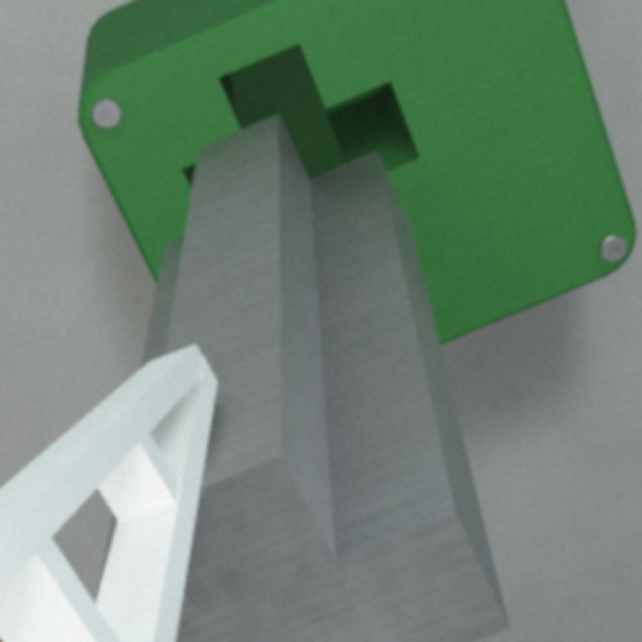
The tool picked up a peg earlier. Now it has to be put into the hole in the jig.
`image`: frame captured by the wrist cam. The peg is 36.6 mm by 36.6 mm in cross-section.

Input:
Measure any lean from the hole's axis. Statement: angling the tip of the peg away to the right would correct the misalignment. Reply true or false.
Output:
false

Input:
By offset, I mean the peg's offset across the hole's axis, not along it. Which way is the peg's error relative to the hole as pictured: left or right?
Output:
Left

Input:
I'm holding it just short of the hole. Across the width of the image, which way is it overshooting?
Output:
To the left.

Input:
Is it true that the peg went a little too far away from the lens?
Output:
Yes

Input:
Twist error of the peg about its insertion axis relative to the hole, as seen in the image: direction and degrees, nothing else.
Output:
counterclockwise 2°
